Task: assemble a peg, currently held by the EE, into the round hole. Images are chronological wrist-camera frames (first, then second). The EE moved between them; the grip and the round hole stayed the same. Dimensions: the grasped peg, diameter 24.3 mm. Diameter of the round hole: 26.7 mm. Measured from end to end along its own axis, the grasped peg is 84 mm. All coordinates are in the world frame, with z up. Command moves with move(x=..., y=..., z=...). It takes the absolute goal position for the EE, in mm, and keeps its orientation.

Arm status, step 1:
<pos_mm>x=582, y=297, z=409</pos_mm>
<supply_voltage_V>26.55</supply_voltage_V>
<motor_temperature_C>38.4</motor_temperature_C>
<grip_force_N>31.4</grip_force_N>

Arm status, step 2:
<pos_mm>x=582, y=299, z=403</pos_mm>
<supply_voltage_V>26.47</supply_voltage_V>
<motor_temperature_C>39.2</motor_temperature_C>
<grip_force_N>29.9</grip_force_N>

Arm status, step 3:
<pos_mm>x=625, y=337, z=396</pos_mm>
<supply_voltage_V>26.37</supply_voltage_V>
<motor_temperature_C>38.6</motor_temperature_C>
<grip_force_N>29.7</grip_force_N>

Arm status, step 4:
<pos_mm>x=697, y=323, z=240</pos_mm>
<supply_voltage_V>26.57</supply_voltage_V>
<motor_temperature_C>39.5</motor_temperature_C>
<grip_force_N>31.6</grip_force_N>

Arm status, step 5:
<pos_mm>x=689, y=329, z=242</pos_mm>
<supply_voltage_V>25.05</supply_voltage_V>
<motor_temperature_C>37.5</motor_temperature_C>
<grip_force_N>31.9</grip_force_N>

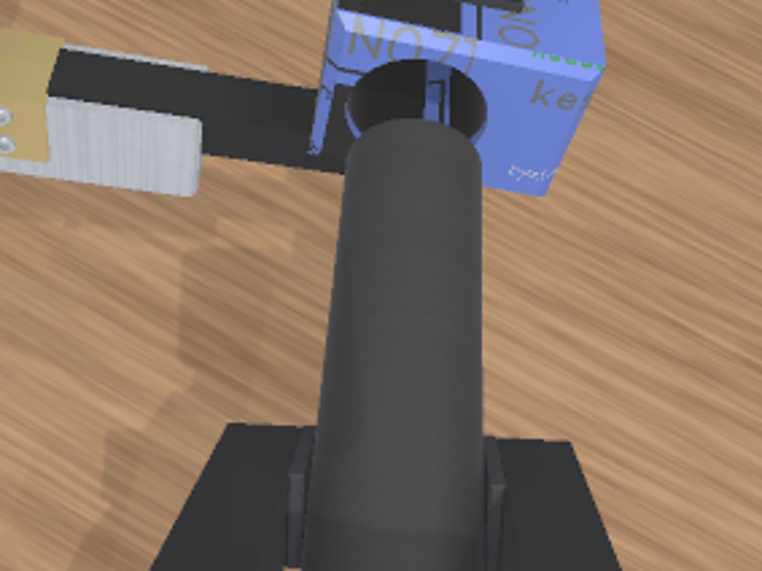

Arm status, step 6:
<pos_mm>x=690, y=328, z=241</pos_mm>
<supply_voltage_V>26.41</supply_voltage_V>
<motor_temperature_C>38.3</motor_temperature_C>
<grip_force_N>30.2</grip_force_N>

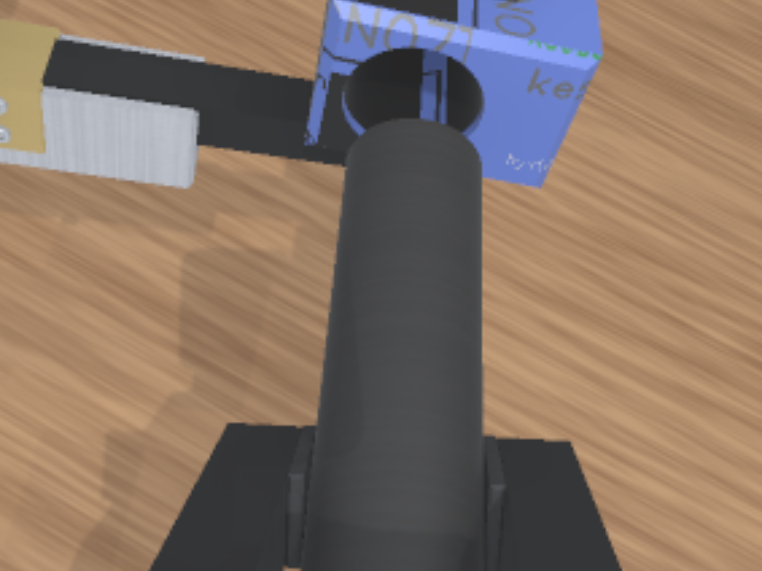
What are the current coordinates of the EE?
x=690, y=328, z=241
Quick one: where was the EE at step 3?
x=625, y=337, z=396
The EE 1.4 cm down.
move(x=690, y=328, z=227)
